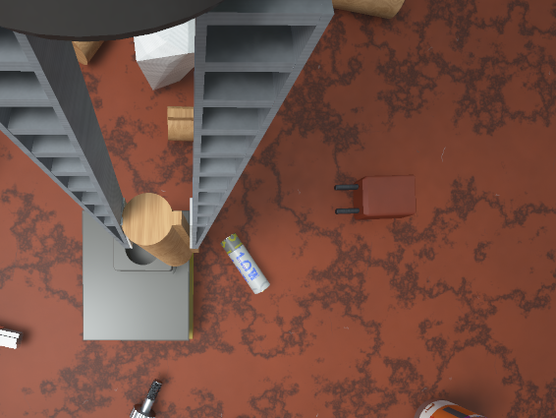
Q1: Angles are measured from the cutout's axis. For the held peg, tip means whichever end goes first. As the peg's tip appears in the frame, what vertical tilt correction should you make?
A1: Tip tilted up
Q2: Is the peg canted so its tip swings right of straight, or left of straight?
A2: Right
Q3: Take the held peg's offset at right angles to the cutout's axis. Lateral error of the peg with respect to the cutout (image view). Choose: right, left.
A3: Right
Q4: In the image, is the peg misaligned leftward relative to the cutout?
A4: No
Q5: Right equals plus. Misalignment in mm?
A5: 21.8 mm
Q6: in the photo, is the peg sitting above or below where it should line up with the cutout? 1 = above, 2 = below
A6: 2
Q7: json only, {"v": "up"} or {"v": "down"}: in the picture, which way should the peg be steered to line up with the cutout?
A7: {"v": "up"}
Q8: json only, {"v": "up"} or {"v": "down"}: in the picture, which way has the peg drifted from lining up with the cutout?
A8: {"v": "down"}
